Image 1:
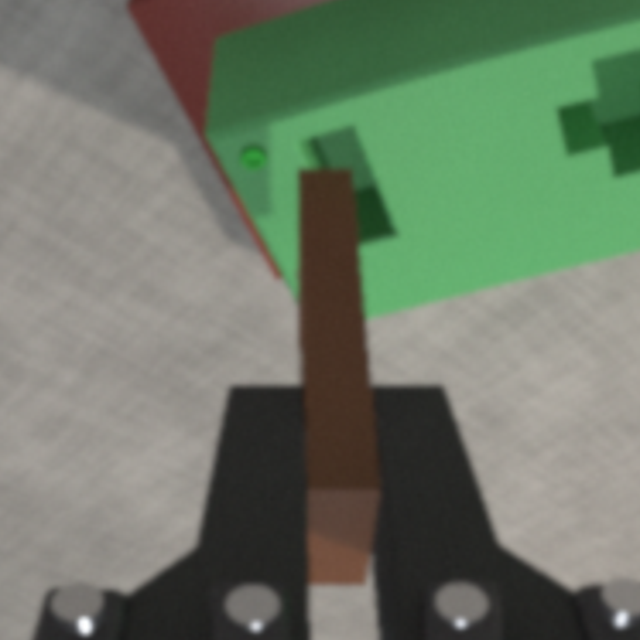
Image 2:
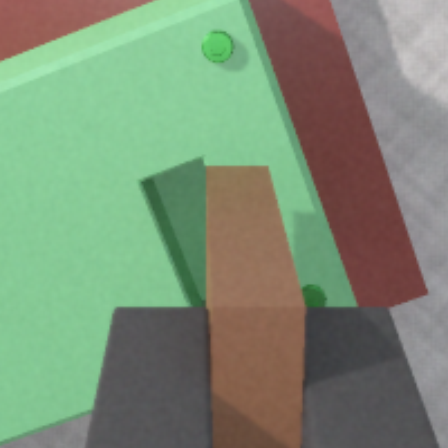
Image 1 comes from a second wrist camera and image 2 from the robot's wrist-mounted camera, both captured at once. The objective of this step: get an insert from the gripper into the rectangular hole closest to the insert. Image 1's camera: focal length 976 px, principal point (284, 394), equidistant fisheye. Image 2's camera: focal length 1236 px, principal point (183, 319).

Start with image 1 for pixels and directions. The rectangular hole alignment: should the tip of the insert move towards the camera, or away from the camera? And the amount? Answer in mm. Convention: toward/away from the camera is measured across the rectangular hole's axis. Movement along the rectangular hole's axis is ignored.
Towards, 1.4 mm

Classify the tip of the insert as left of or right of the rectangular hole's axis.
Left

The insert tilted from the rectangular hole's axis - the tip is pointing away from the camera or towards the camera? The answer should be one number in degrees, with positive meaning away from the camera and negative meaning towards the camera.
-1

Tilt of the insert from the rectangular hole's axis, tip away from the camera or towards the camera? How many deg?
Towards, 1°

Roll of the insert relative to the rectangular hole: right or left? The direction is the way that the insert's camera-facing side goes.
Right

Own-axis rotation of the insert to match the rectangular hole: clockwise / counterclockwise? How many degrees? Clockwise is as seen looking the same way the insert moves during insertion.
Counterclockwise, 21°
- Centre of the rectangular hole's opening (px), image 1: (348, 190)
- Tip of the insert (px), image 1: (322, 224)
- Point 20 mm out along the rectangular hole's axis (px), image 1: (356, 279)
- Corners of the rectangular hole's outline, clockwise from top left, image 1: (296, 143), (351, 126), (396, 235), (346, 248)
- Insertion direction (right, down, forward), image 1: [0.00, -0.77, 0.64]
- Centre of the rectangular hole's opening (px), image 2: (202, 249)
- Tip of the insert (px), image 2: (236, 250)
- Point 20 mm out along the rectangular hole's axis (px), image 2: (204, 298)
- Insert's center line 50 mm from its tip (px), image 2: (253, 406)
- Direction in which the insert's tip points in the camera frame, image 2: [0.01, -0.33, 0.94]
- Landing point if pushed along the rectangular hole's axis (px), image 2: (234, 236)
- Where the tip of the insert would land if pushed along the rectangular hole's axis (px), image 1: (321, 199)

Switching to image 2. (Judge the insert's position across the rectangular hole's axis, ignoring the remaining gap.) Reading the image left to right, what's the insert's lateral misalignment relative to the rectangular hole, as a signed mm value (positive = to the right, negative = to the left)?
+4.3 mm
